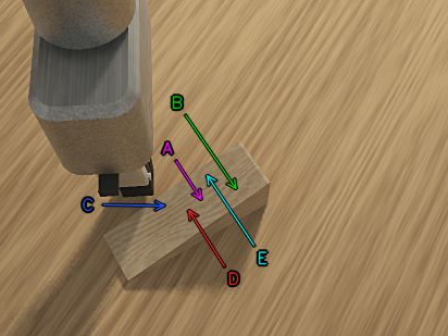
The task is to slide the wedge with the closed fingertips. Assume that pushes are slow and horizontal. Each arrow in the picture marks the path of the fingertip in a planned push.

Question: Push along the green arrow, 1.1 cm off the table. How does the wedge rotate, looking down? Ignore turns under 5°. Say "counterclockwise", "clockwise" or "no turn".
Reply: clockwise
